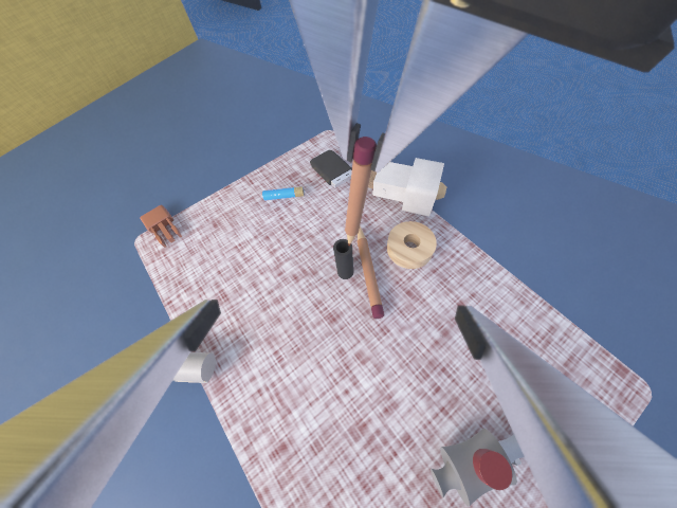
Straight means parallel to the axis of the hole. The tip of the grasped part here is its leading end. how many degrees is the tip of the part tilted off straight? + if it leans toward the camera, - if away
-3°
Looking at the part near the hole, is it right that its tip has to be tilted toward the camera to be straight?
Yes
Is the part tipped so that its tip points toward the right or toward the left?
Its tip points toward the left.
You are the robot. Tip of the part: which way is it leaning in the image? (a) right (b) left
b
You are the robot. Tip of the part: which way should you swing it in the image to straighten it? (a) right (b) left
a
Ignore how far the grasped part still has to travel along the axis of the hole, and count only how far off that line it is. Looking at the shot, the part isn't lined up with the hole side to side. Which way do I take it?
Left
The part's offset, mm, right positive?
5.3 mm
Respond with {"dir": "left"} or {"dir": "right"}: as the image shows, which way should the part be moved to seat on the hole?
{"dir": "left"}
